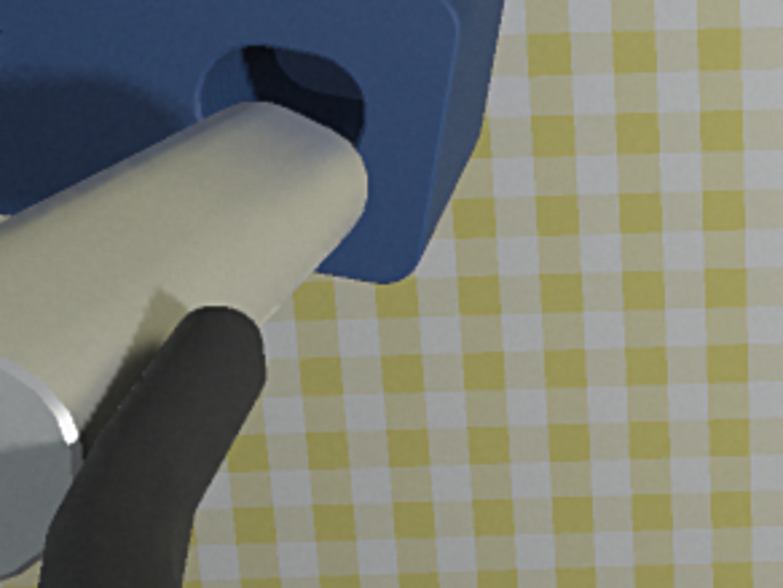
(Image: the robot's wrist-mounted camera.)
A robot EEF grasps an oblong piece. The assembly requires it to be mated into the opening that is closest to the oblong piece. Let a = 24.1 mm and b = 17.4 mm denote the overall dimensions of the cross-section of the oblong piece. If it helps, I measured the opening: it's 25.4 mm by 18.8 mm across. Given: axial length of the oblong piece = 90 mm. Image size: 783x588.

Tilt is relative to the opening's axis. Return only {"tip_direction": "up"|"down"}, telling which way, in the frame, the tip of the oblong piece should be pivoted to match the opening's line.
{"tip_direction": "up"}
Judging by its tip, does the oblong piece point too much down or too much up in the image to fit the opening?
down
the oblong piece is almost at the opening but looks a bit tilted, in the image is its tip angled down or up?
its tip is angled down.
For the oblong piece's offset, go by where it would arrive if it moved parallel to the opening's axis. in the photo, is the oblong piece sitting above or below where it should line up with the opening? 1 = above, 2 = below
2
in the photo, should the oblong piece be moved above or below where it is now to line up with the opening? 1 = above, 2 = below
1
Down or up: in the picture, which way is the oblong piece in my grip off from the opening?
down
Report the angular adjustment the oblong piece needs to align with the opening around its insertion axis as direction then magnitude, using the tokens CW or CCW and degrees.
CCW 15
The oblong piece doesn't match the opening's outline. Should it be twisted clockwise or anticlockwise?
anticlockwise
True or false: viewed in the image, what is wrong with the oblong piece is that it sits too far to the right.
True
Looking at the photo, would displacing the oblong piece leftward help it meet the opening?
Yes
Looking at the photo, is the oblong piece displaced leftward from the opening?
No
